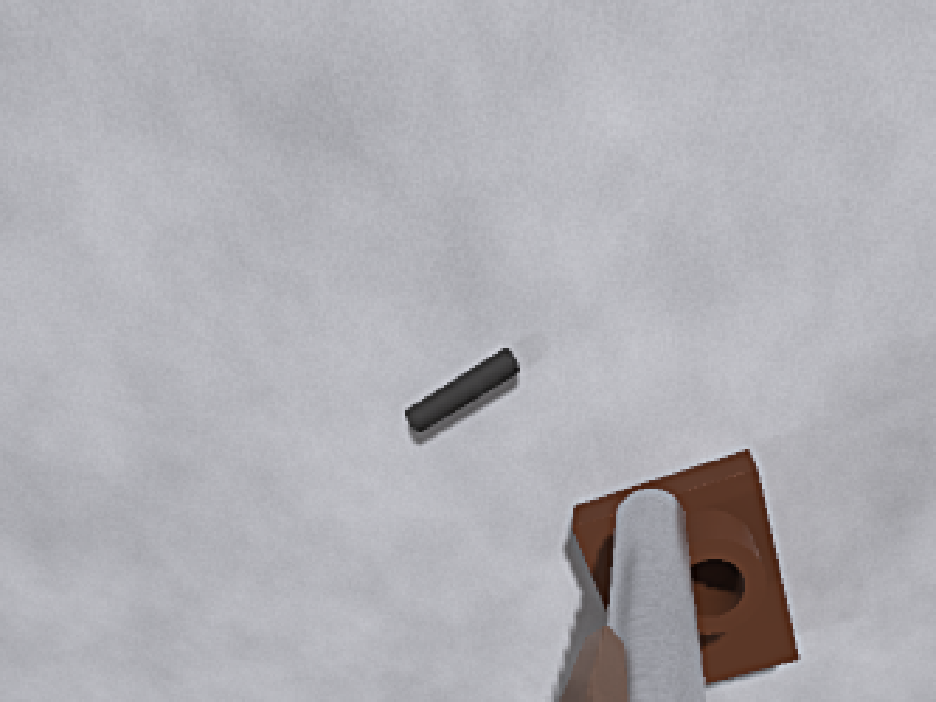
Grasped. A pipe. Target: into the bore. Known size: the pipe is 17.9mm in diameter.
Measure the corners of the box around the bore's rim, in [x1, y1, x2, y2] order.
[678, 558, 745, 616]

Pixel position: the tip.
(650, 521)

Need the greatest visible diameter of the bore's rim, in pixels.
67 px

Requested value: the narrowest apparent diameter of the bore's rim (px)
57 px

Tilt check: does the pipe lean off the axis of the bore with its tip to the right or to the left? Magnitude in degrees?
right, 1°

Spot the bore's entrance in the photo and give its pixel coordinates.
(711, 588)

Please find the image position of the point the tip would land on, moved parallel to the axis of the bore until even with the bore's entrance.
(649, 519)

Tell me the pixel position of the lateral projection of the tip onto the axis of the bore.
(712, 591)

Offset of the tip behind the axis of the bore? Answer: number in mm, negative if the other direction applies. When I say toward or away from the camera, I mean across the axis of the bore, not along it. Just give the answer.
-23.6

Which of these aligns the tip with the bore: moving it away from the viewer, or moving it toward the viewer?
away

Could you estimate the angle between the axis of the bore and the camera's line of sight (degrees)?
30°
